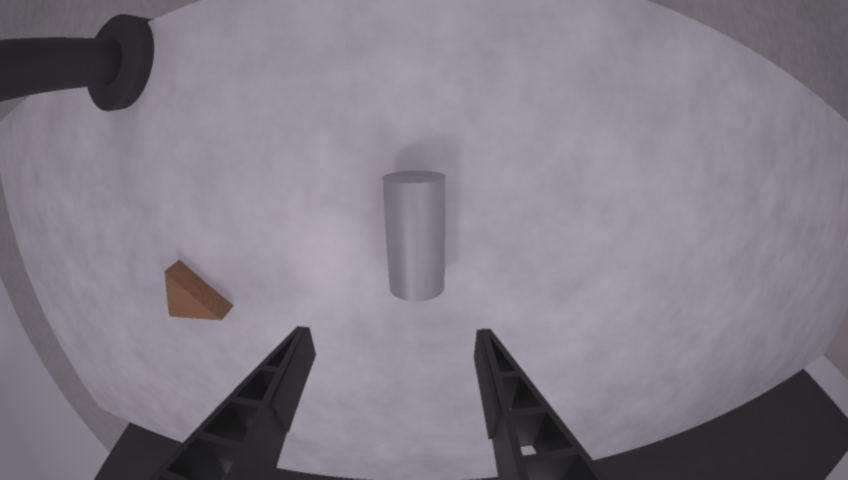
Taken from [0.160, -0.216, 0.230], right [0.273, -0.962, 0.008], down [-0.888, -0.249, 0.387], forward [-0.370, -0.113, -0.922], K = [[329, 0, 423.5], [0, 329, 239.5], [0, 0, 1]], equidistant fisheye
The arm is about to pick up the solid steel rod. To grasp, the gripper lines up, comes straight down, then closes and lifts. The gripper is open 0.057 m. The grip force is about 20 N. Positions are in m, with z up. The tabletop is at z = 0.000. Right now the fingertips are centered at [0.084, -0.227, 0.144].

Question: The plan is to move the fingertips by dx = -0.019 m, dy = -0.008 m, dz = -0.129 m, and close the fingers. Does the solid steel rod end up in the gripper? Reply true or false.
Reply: true

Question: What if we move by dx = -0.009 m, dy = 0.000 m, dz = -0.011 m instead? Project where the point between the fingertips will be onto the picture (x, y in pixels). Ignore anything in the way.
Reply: [388, 343]

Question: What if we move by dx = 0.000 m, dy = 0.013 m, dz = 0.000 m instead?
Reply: [356, 335]
